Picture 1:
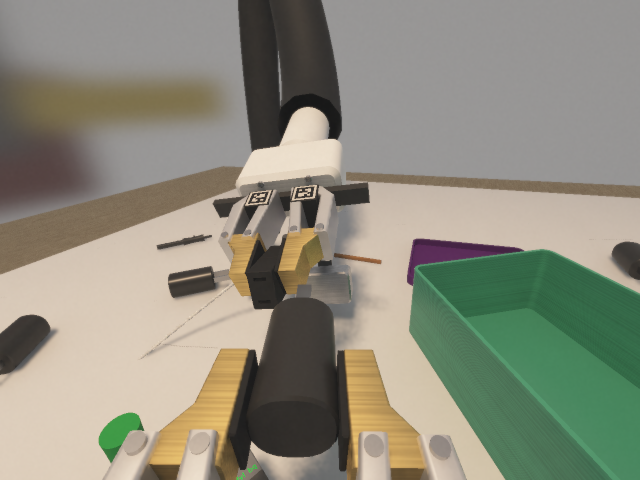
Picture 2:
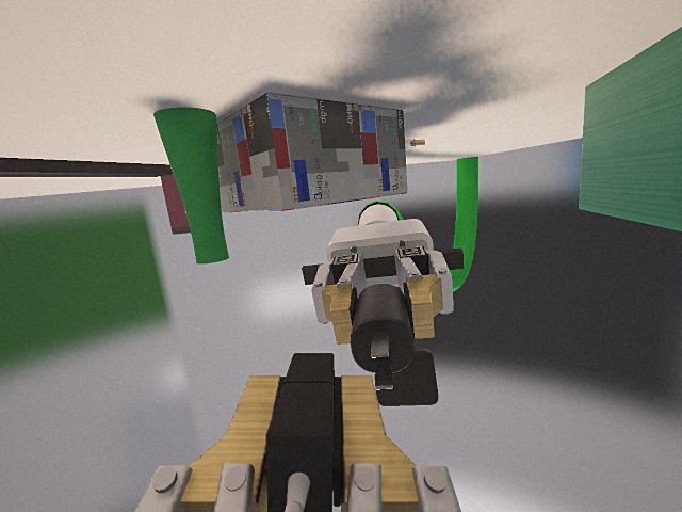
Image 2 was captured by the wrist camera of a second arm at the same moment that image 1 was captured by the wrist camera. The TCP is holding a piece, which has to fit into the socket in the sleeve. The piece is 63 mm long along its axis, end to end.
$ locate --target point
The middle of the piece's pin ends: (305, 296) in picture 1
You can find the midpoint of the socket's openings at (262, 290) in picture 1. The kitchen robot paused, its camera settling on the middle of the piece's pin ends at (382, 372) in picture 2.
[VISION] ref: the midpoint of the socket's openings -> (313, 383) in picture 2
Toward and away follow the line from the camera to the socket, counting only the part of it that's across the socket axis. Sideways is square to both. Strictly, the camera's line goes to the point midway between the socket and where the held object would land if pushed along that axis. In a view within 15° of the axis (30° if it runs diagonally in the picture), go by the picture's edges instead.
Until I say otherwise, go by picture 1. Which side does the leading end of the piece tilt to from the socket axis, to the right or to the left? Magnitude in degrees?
Left, 10.0°
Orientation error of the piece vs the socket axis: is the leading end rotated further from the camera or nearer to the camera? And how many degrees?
Nearer, 0.9°
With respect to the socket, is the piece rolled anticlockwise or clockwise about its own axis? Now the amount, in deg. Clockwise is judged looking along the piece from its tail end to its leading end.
Clockwise, 8.0°
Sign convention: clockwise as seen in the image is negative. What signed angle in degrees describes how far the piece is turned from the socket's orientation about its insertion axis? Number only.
-8.0
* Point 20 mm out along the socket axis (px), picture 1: (246, 312)
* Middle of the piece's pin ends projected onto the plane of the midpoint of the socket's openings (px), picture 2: (384, 381)
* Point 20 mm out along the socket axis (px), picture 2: (317, 357)
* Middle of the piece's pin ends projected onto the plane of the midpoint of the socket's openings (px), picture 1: (307, 290)
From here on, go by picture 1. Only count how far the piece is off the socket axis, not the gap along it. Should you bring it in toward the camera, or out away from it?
Out away from it
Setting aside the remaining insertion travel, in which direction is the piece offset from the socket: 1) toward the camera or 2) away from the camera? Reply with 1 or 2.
1
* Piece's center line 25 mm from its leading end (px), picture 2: (381, 338)
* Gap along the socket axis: 6 mm
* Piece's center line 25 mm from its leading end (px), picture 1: (301, 334)
